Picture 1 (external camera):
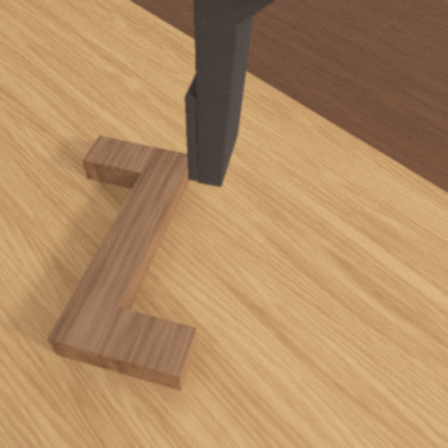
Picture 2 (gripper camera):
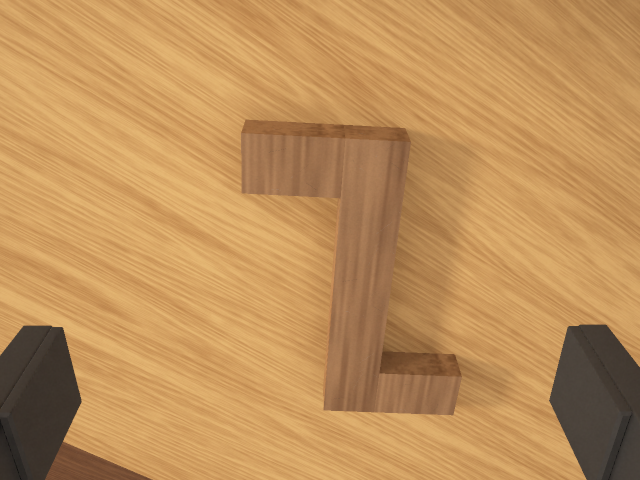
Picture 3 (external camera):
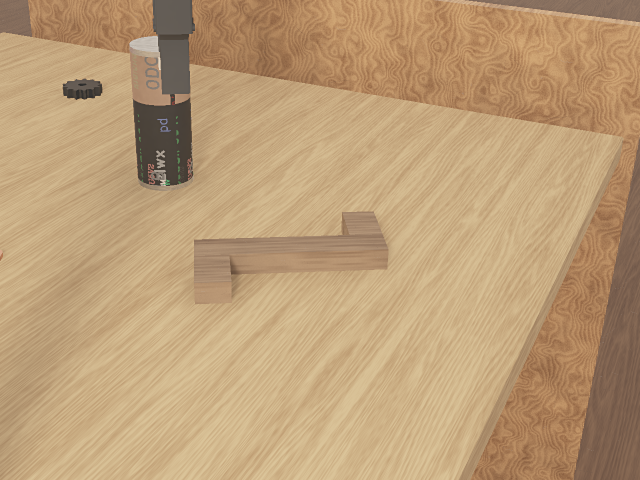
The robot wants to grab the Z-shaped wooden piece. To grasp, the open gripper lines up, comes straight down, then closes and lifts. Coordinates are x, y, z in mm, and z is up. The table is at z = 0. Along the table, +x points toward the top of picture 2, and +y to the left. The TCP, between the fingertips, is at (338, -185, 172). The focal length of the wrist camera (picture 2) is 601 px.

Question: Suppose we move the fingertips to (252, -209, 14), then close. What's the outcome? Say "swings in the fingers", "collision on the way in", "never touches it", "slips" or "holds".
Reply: holds

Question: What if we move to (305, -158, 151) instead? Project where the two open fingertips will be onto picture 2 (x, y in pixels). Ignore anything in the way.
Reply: (19, 408) and (390, 408)
